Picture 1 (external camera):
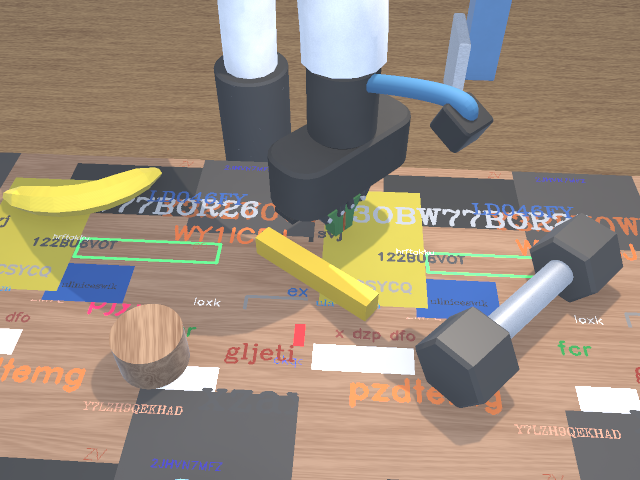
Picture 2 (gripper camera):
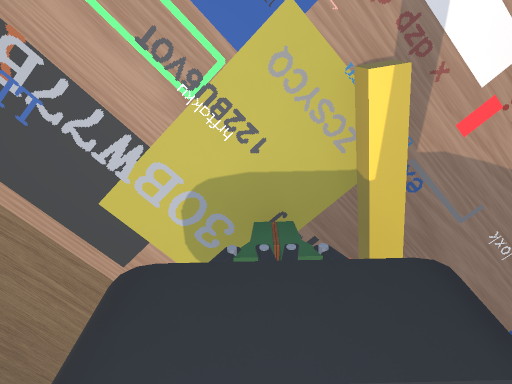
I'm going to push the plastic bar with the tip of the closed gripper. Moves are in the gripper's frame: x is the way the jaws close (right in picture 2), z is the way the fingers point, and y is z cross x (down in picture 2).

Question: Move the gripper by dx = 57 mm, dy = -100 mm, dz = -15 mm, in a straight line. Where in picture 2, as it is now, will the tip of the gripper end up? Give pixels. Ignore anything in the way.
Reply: (421, 30)

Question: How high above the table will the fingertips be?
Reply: 23 mm

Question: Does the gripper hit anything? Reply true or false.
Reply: true
